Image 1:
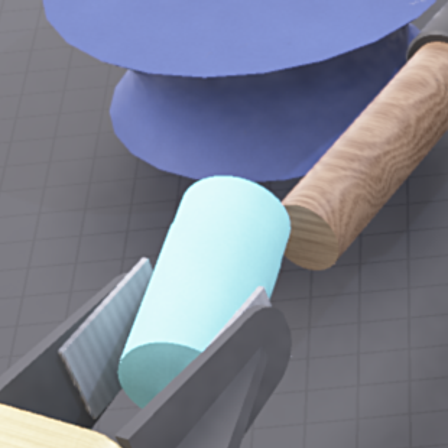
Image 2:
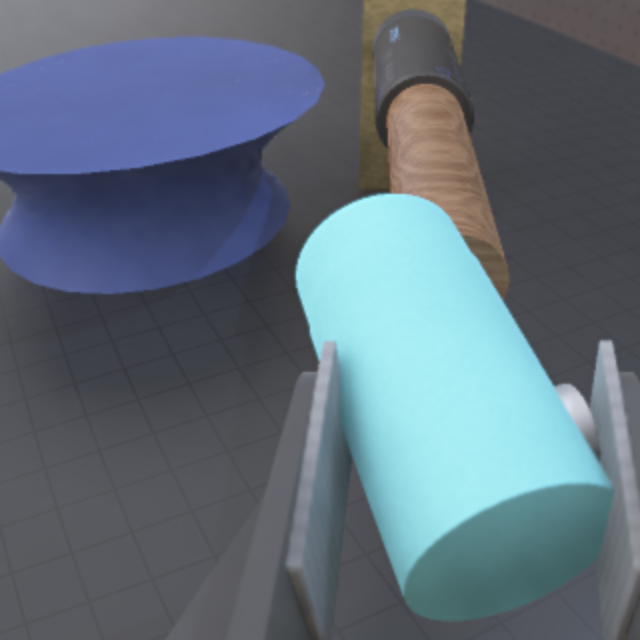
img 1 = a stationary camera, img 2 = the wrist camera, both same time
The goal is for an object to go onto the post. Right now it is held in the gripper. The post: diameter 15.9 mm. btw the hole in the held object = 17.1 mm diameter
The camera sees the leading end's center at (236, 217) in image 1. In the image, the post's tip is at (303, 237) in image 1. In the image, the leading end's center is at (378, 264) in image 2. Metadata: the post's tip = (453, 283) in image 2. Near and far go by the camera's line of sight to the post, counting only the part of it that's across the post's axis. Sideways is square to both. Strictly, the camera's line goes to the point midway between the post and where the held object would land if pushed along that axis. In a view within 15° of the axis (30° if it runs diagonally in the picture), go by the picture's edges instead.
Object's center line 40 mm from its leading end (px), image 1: (184, 362)
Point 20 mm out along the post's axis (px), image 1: (253, 295)
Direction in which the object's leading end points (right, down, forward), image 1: [0.15, -0.72, 0.68]
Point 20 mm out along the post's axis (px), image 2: (468, 371)
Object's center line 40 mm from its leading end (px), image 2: (495, 513)
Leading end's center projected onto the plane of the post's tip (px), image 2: (378, 240)
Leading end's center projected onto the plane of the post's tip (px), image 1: (252, 199)
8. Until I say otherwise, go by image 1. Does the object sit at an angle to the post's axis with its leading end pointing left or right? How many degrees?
Left, 16°
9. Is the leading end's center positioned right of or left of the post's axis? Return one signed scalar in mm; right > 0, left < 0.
-12.6
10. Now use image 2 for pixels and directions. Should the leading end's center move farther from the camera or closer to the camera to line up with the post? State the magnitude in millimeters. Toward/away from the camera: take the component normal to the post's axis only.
Farther, 8.2 mm
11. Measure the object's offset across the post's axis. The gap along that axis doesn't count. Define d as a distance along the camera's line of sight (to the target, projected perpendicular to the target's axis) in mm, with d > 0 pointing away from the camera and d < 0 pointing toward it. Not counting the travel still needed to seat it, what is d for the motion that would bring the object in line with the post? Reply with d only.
8.2
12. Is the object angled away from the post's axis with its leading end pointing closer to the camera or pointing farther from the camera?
Closer
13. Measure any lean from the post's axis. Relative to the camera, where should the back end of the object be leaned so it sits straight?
Toward the camera
